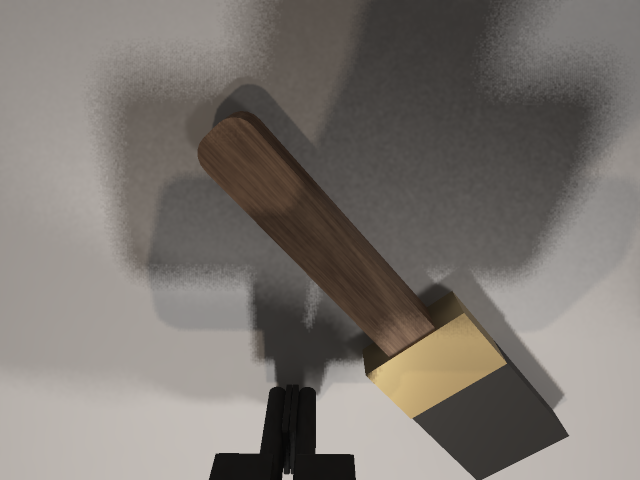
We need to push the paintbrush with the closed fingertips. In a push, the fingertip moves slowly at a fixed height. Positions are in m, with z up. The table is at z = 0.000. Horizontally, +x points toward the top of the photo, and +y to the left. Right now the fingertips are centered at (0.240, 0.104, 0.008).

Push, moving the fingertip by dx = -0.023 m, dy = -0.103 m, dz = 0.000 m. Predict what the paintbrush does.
It slides, and turns counterclockwise by about 20° (seen from above).
